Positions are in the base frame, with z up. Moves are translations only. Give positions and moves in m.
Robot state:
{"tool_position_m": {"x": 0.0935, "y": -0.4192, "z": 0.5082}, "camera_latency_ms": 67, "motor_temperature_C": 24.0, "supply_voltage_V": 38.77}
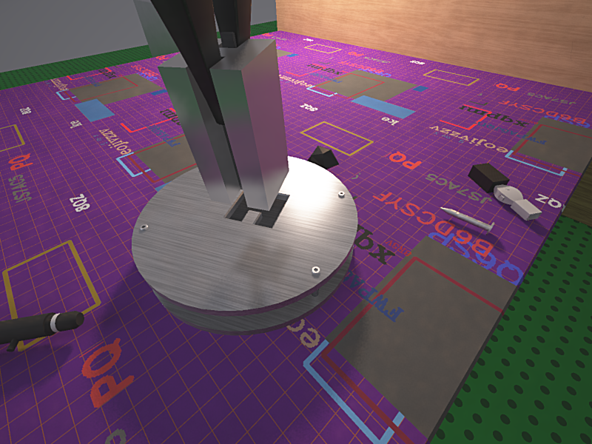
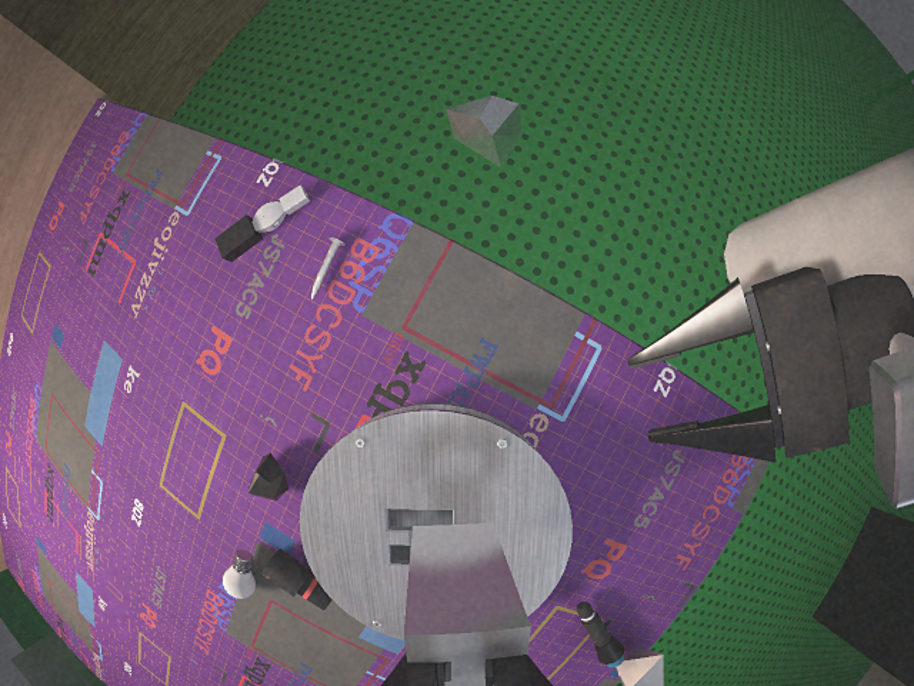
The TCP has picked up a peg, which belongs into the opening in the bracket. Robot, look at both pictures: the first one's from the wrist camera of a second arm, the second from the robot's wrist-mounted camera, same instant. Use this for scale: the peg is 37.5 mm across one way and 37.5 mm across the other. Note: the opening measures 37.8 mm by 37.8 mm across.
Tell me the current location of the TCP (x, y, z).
{"x": 0.0935, "y": -0.4192, "z": 0.5082}
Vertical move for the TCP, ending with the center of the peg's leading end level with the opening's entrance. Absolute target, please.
{"x": 0.0935, "y": -0.4192, "z": 0.4720}
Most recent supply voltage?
38.77 V
